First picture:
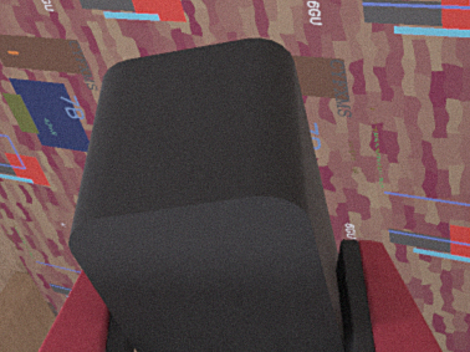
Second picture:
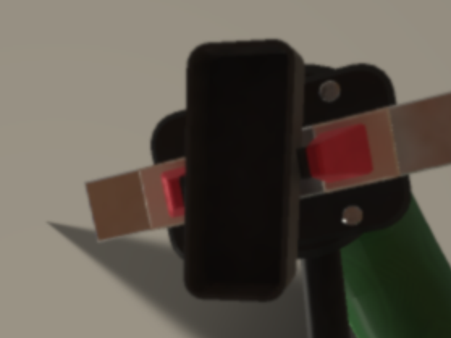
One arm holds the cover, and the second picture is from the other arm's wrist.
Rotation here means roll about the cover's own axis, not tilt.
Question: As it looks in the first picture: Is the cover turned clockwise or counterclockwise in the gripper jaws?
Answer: Counterclockwise
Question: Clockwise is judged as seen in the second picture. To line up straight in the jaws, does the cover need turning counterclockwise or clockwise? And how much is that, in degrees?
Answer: Counterclockwise, 13°
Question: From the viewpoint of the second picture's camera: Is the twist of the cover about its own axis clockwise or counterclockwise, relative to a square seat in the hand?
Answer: Clockwise
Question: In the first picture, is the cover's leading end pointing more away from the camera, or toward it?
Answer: Away
